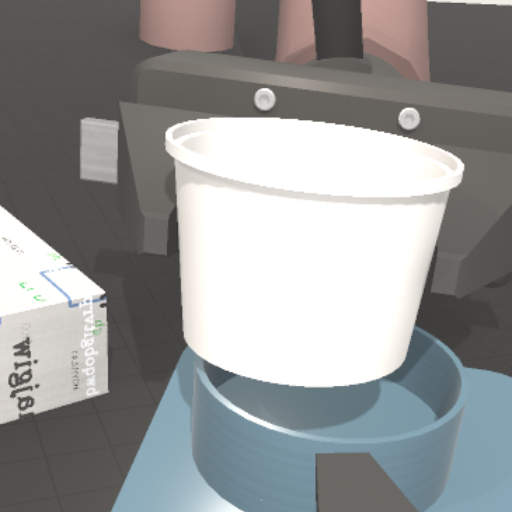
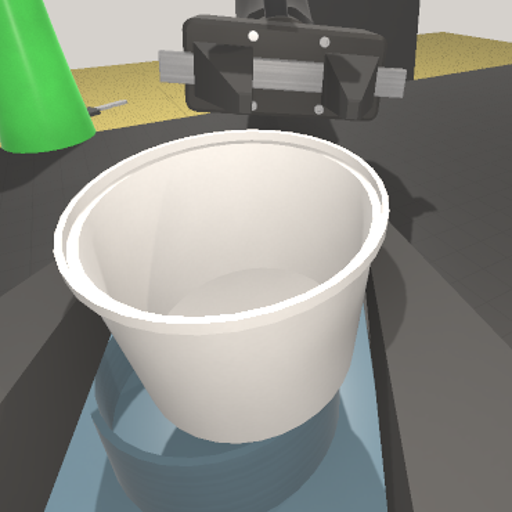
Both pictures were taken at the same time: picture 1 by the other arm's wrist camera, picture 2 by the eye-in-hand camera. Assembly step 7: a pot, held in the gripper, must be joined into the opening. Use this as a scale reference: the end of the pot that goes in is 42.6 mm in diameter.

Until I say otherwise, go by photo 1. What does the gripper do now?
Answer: Swing the pot's upper end 6° toward the camera, pivoting on its leading end. Move the pot 7.6 mm right. Then guide it straight in.
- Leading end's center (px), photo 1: [295, 337]
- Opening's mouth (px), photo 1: [332, 363]
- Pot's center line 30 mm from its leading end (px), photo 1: [312, 181]
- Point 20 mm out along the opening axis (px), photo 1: [345, 268]
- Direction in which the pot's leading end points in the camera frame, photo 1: [-0.11, 0.89, 0.44]
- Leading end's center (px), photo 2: [252, 338]
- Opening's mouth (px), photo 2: [220, 343]
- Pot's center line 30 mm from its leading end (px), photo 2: [236, 226]
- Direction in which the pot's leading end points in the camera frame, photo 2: [-0.01, 0.83, 0.56]
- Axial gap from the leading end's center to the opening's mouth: 3.4 mm
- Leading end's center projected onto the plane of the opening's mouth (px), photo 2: [254, 350]
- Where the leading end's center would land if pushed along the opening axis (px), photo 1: [294, 352]

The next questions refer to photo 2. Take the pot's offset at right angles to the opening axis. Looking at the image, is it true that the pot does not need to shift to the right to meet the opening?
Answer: Yes

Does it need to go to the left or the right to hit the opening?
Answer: left
